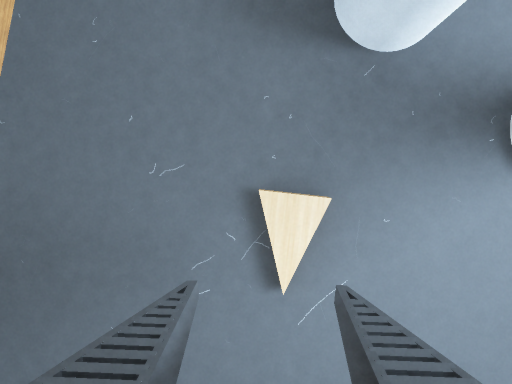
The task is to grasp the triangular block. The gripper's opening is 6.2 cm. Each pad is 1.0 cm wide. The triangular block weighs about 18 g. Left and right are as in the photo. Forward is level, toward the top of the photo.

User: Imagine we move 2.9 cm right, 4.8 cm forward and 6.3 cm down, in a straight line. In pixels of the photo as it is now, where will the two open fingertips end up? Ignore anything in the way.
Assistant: (263, 181) and (362, 183)

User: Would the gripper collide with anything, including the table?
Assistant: No

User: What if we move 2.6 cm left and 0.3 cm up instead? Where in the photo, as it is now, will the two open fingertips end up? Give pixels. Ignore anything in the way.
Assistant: (139, 291) and (277, 296)

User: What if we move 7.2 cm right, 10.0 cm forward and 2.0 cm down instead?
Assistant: (350, 76) and (480, 77)

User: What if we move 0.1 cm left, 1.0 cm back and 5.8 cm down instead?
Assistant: (216, 272) and (315, 275)

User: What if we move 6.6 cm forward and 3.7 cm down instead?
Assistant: (210, 150) and (323, 152)
